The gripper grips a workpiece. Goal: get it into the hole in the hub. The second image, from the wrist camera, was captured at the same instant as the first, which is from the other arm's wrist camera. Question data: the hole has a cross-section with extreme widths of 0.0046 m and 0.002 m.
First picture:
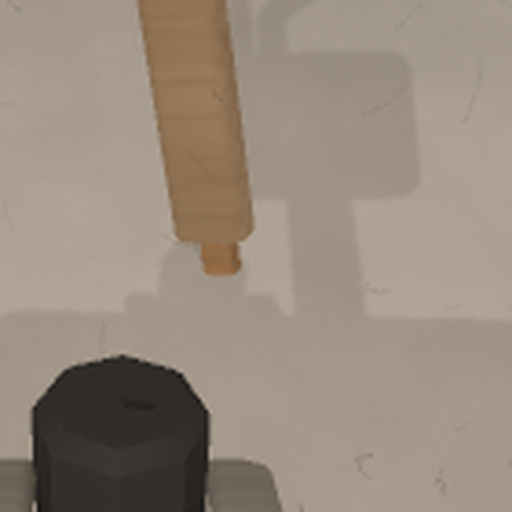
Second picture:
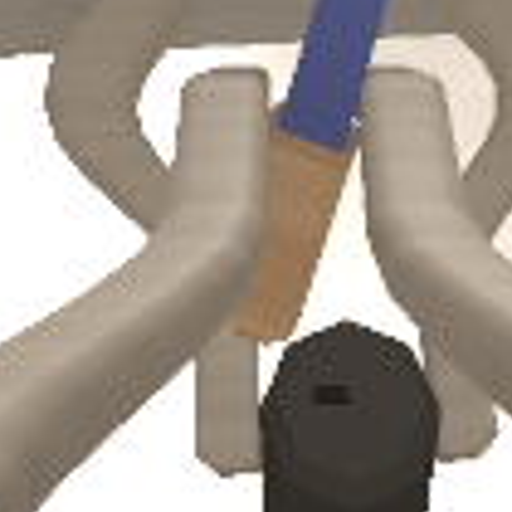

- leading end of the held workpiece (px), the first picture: [220, 271]
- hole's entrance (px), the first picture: [140, 402]
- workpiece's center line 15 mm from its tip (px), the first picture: [201, 140]
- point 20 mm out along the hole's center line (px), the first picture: [142, 246]
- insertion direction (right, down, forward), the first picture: [0.01, 0.90, 0.43]
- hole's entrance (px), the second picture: [330, 395]
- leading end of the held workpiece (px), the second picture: [253, 333]
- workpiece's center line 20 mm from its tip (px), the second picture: [285, 223]
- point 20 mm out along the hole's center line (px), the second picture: [334, 296]
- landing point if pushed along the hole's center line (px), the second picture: [255, 411]
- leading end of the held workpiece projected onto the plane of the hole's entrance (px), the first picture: [213, 394]
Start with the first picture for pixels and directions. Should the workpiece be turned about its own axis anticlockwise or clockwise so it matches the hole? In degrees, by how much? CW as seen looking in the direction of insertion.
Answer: Hard to tell from this view: probably between 5° anticlockwise and 35° anticlockwise. I'd look again from closer, or from another side.
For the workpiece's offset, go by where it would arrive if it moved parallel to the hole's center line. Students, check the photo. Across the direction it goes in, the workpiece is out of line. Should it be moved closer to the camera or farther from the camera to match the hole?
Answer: Closer
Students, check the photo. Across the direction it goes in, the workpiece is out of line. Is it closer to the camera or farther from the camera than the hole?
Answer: Farther
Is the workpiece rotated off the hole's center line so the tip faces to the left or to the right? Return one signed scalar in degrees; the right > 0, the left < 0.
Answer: 10
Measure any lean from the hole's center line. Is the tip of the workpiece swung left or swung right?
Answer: It's swung right.
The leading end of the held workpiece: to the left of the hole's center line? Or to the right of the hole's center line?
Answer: right
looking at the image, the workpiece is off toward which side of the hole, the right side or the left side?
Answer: the right side
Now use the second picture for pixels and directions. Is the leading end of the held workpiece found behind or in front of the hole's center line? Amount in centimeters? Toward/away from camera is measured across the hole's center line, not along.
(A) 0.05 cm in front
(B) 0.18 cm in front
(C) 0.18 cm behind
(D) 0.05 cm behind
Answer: B
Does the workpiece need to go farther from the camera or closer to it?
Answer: Farther from the camera, by 1.8 mm.
